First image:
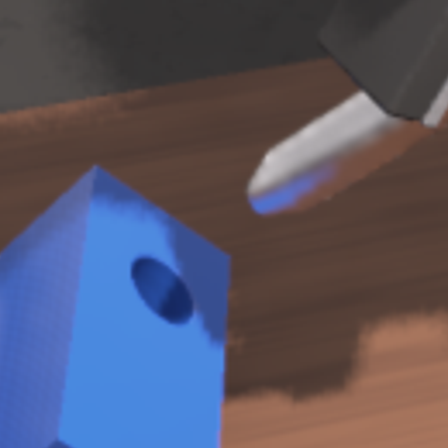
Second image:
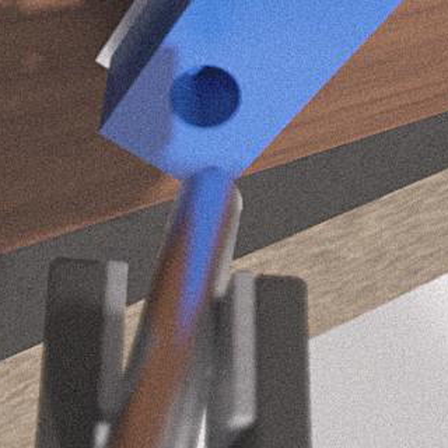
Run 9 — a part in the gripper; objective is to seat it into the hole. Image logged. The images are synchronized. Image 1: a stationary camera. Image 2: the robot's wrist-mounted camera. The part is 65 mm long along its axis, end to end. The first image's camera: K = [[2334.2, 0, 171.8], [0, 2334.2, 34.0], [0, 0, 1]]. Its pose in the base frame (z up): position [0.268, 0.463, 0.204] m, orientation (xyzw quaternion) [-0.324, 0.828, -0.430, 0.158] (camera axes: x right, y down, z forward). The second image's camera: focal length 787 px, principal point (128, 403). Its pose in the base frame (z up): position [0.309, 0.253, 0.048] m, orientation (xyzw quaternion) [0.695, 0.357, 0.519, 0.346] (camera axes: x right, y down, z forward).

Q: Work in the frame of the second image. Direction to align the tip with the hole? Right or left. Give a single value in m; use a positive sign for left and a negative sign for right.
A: +0.0015
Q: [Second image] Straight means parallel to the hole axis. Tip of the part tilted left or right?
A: Right
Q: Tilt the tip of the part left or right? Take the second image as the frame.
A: Left
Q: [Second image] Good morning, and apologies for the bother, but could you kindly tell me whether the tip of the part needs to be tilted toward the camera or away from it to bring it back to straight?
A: Toward
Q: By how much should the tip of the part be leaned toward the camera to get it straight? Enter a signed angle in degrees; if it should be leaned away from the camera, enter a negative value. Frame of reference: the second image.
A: 5°
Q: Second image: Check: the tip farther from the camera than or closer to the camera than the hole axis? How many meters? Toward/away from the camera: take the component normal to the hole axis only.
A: 0.0003 m farther
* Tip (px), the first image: (258, 199)
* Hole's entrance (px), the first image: (164, 289)
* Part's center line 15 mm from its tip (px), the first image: (342, 146)
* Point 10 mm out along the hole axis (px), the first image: (209, 250)
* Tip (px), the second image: (213, 180)
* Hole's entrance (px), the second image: (205, 99)
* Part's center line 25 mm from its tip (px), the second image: (189, 282)
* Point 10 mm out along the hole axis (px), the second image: (204, 133)
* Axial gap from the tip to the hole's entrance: 0.0220 m
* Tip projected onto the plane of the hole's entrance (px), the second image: (213, 100)
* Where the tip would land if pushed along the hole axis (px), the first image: (157, 287)
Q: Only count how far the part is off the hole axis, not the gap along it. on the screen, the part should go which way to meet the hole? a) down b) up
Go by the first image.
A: a
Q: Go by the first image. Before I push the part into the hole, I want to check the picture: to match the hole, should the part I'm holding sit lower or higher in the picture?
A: lower
